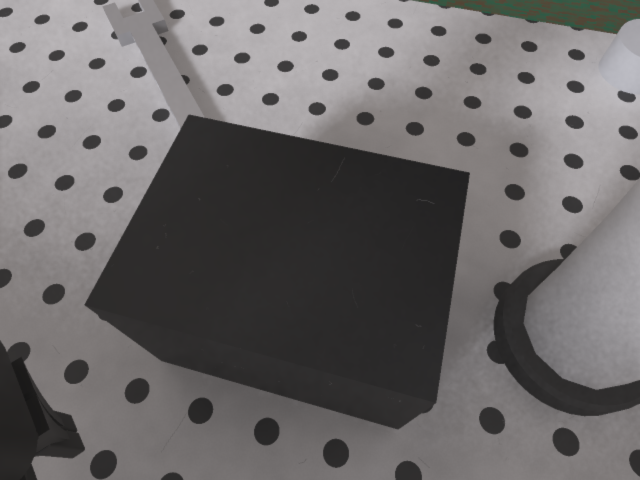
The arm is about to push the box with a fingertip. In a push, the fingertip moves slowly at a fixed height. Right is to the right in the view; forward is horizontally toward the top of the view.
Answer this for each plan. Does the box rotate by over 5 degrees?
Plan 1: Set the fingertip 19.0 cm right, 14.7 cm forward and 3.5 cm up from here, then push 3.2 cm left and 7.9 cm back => Yes
